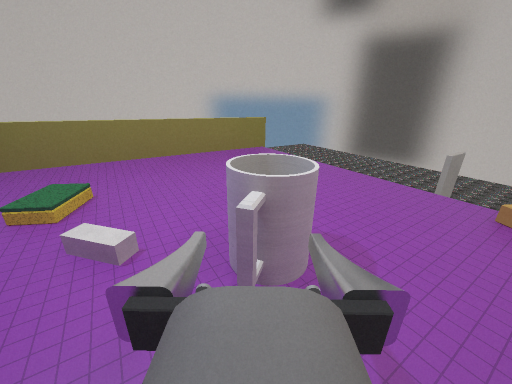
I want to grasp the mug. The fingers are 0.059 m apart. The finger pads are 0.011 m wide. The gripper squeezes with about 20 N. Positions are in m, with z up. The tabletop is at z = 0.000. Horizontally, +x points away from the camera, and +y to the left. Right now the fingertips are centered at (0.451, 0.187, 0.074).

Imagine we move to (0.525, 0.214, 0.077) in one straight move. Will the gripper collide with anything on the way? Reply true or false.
true
